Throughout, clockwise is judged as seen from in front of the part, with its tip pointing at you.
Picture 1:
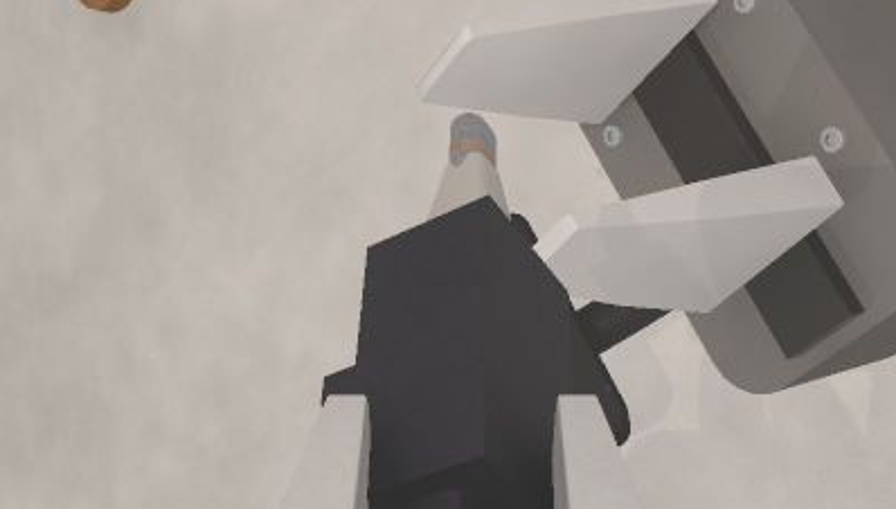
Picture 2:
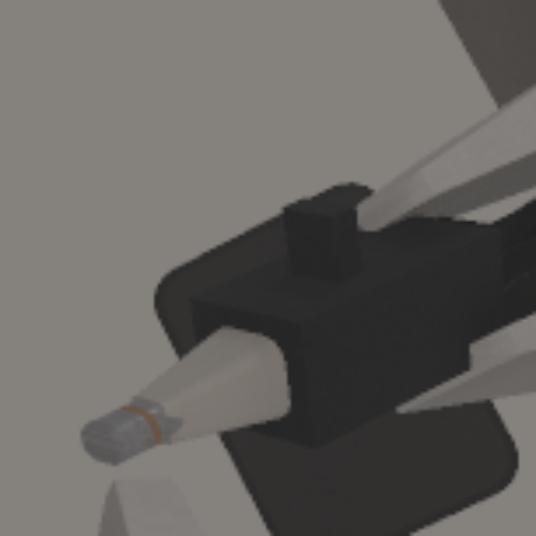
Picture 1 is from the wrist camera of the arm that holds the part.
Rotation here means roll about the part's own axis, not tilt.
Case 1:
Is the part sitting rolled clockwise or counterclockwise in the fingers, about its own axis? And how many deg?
Clockwise, 31.8°

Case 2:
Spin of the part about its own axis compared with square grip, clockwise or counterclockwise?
Clockwise
